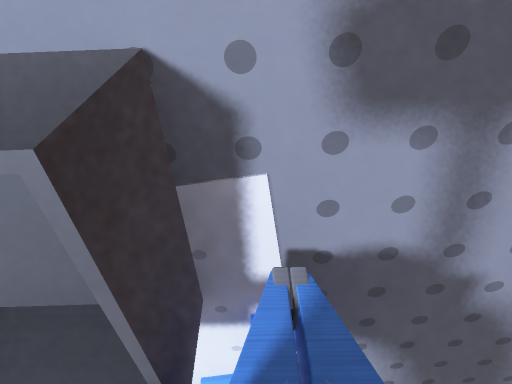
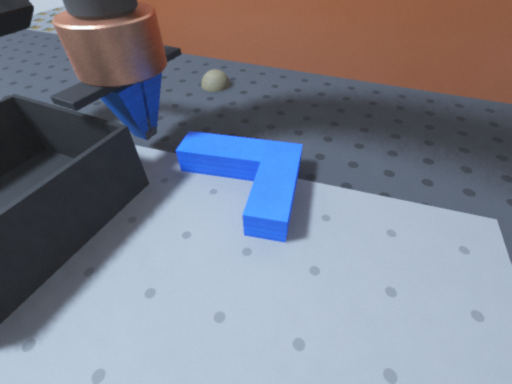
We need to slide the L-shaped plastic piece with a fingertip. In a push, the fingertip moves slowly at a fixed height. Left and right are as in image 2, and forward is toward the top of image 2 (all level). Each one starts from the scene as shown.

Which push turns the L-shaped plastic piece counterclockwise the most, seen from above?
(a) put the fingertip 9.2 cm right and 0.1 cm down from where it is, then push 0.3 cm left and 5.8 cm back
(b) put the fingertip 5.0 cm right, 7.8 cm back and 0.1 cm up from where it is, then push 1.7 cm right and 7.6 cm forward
(a)

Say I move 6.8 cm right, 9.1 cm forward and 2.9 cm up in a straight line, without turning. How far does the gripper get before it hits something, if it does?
All the way

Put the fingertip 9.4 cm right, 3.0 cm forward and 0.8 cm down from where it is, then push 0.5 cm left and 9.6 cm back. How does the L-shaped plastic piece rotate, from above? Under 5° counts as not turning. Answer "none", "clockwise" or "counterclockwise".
counterclockwise

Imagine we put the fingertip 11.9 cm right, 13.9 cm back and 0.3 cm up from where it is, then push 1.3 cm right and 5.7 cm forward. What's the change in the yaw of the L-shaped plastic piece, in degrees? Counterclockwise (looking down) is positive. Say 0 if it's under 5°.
20

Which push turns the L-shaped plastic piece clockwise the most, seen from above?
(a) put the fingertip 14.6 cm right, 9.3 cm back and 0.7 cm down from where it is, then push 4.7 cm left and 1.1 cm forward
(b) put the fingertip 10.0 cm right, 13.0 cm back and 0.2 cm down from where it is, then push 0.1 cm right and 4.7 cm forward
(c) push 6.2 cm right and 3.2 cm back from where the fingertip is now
(a)
